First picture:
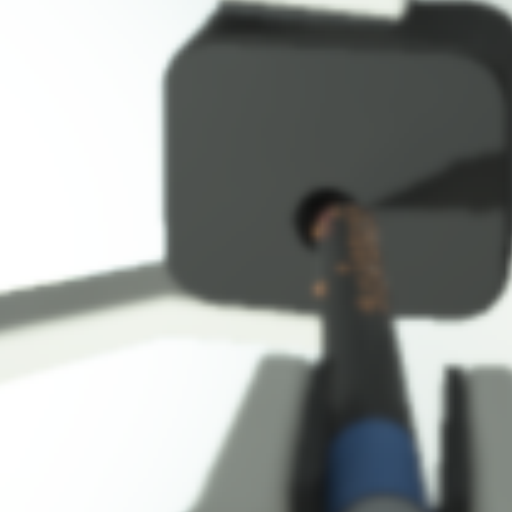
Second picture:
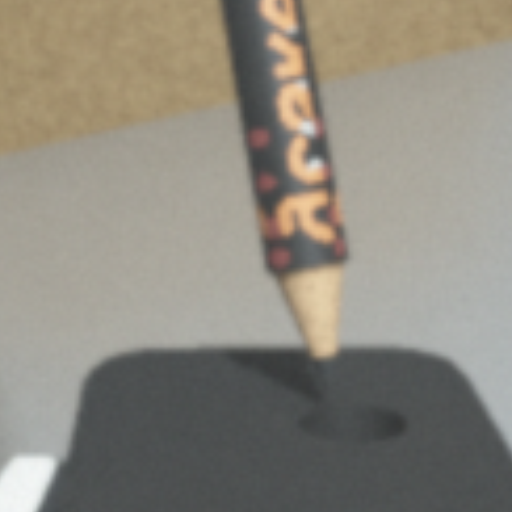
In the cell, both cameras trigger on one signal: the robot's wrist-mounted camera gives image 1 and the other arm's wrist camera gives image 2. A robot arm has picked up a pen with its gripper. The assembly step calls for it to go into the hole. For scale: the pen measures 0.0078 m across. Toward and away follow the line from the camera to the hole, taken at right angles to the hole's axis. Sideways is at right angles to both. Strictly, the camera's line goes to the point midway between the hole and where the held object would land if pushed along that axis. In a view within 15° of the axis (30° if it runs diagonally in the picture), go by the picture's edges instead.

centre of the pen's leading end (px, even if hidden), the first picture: (345, 216)
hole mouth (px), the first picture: (329, 222)
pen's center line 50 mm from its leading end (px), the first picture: (356, 315)
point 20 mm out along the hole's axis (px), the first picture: (297, 285)
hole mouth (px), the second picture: (353, 423)
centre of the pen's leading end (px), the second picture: (329, 384)
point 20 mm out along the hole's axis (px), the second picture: (358, 197)
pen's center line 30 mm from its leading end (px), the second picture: (271, 56)
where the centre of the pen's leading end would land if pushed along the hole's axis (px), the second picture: (328, 412)
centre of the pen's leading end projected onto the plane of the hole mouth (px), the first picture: (349, 209)
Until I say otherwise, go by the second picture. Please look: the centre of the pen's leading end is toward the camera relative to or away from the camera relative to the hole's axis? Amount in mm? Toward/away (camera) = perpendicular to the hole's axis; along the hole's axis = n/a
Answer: away, 2.5 mm
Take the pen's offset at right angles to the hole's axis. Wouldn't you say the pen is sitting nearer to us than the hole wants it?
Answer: No
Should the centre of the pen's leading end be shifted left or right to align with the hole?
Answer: right
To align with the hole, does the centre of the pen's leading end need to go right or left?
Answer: right
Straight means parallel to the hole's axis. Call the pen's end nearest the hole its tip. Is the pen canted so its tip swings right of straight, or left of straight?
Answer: Right
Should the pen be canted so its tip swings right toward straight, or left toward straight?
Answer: Left
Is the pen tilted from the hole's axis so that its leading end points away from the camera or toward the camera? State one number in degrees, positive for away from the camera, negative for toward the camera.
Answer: -11
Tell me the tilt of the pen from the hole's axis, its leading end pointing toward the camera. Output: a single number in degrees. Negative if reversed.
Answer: 11
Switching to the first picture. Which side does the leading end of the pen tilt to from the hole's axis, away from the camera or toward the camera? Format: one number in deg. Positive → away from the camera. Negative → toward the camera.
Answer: 15
